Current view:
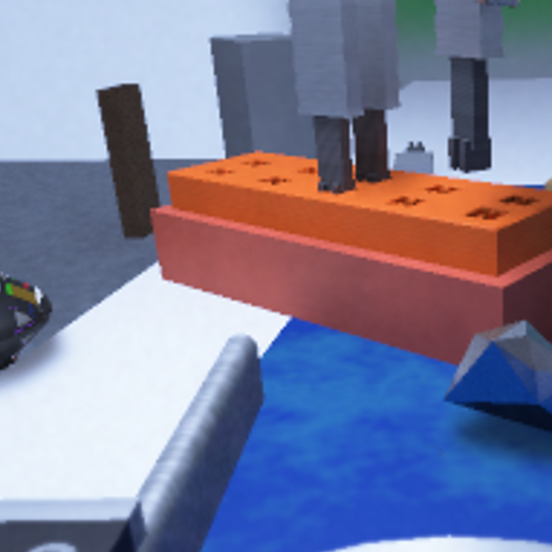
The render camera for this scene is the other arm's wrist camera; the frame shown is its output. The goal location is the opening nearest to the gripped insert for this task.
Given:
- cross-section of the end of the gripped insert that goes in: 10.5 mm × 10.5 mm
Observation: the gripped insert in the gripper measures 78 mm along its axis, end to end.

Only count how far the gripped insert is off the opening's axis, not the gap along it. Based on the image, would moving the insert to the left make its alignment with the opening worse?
Yes
